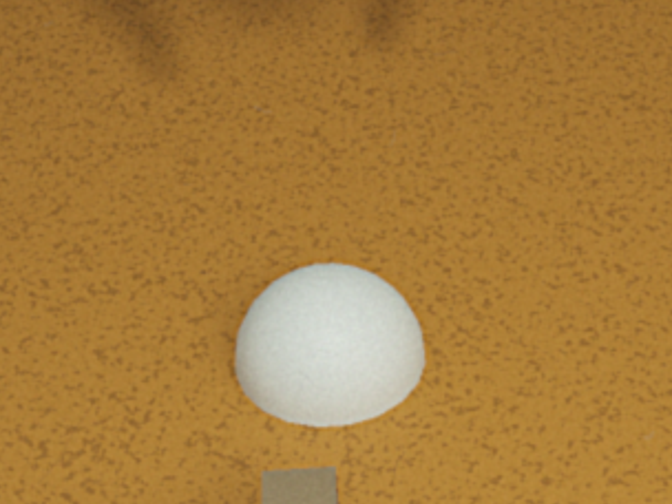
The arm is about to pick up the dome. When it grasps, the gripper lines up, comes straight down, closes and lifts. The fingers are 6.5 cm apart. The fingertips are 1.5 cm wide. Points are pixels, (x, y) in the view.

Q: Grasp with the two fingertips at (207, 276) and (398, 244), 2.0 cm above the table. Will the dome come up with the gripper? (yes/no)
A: no
